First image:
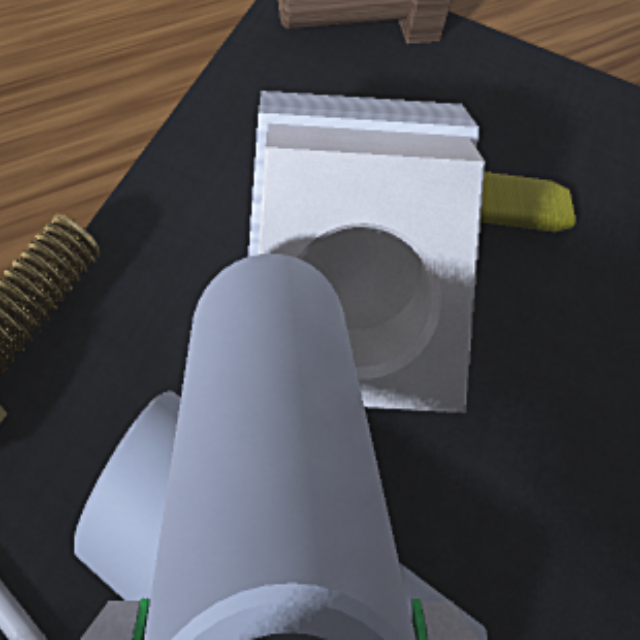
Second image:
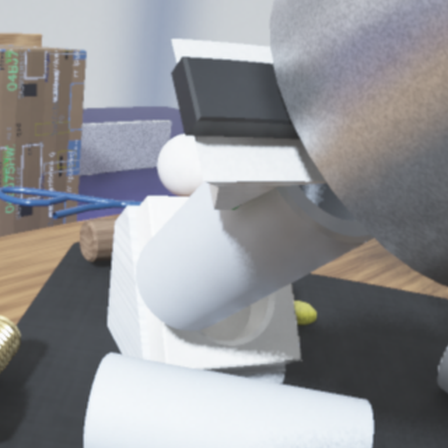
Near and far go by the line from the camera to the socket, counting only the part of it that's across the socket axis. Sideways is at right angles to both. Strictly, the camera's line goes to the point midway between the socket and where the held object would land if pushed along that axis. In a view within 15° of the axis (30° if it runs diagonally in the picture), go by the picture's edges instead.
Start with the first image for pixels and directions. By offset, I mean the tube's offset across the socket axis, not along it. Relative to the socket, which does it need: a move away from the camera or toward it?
away
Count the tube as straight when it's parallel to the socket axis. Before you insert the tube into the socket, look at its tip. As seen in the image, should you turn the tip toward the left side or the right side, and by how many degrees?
The right side, 3.0 degrees
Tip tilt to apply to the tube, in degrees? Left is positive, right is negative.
-3.0°
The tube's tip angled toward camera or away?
away
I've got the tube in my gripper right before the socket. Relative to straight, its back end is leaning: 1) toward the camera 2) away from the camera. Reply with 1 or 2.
1
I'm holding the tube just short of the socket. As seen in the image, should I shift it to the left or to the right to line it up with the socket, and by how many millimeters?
To the right, 24.2 mm
